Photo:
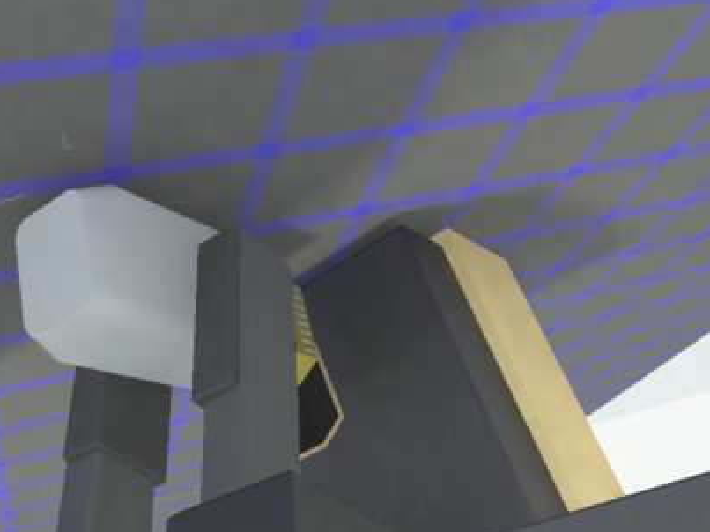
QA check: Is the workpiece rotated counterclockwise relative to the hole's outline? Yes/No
No
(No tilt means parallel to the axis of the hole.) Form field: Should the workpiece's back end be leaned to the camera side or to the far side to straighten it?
The back end should be leaned 2° to the camera side.
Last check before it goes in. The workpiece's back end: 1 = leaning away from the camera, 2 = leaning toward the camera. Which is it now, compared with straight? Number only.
1
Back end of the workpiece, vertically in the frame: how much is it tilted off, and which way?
3°, up
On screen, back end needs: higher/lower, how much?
Lower, 3°
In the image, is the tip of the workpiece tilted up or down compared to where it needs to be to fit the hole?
down
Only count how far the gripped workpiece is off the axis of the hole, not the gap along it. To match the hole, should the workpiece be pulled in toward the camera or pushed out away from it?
Pushed out
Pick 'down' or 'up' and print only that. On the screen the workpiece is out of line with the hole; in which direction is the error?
up
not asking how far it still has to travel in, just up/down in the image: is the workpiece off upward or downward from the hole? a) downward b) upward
b
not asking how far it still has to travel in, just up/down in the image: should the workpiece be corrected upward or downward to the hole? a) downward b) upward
a
